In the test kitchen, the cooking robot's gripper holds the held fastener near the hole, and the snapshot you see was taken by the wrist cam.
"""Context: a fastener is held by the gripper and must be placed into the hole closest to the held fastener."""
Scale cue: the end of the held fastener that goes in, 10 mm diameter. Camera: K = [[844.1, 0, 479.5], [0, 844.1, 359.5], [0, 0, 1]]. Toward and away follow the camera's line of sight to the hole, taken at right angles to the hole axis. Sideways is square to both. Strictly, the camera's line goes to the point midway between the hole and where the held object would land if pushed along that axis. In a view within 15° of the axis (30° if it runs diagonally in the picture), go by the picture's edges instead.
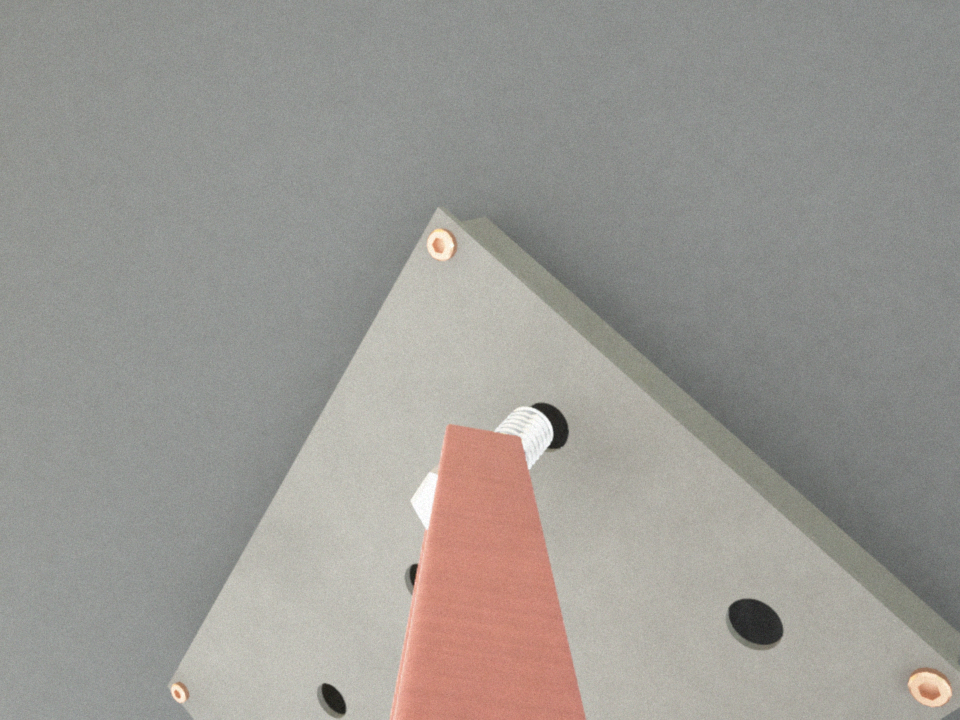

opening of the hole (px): [545, 427]
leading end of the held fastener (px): [531, 427]
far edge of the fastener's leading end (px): [516, 436]
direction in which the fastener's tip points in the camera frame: [0.49, -0.45, 0.75]
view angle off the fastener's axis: 42°
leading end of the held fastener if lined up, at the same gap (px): [529, 438]
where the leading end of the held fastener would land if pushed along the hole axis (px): [547, 416]

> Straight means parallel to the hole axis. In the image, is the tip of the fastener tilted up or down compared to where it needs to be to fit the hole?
up

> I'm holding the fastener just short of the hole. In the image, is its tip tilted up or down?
Up

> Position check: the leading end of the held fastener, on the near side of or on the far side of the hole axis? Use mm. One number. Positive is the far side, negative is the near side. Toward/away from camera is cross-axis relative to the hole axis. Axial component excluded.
-2.1

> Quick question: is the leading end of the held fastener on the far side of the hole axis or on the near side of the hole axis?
near side

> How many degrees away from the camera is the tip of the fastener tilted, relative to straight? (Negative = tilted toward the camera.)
-7°
